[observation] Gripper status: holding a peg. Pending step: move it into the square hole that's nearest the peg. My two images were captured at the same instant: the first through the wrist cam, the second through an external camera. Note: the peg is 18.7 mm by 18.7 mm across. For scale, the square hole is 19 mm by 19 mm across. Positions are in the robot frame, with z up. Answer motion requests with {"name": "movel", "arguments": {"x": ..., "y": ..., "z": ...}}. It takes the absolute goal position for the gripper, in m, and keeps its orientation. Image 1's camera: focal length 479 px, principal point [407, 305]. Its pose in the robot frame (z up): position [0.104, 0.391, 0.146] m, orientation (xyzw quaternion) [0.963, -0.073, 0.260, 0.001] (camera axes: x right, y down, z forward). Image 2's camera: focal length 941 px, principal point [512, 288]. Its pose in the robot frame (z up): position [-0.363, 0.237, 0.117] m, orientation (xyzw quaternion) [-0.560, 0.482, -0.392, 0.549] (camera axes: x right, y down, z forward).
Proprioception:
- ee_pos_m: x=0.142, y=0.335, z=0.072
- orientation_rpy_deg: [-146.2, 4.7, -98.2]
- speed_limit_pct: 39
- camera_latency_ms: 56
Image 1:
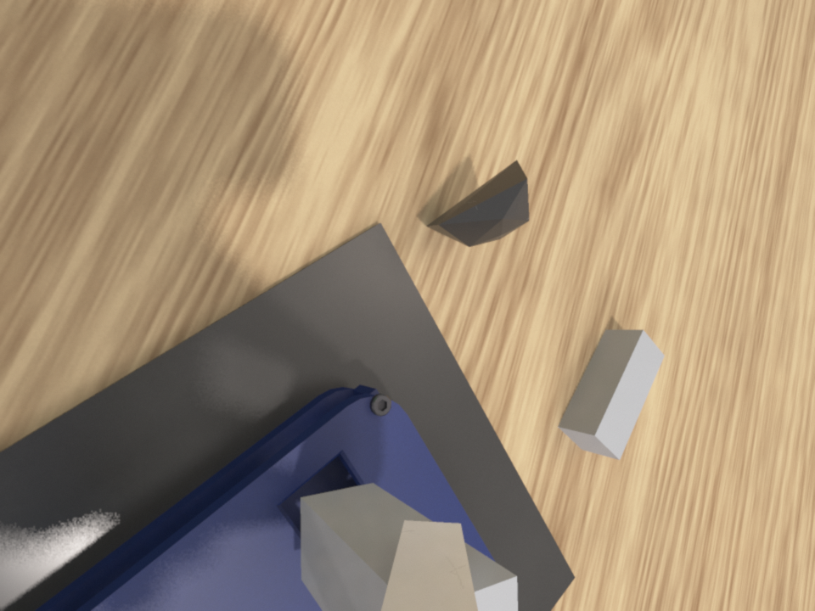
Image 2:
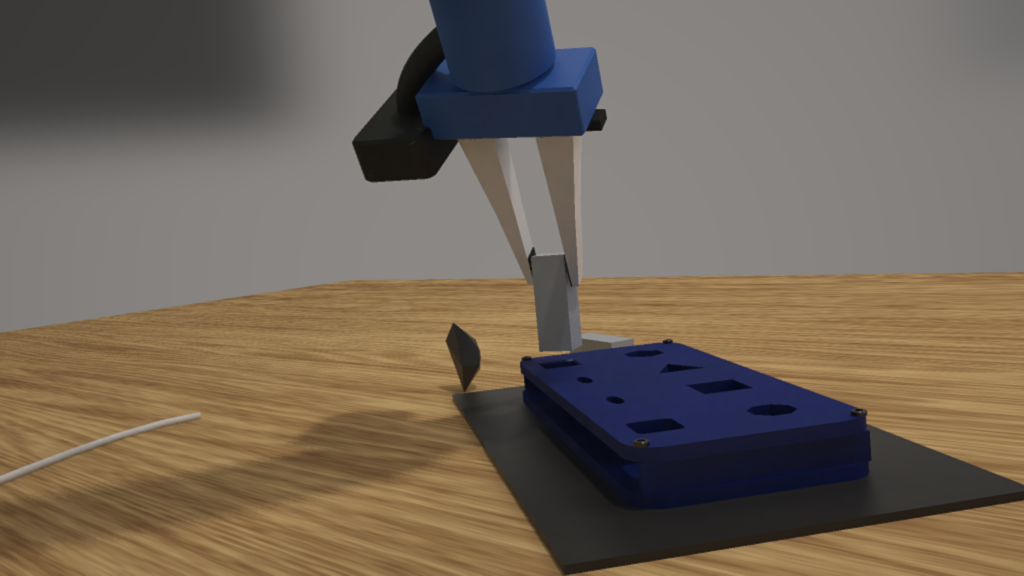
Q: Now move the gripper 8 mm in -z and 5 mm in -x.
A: {"name": "movel", "arguments": {"x": 0.137, "y": 0.335, "z": 0.064}}
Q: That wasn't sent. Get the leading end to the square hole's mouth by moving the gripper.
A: {"name": "movel", "arguments": {"x": 0.144, "y": 0.337, "z": 0.063}}
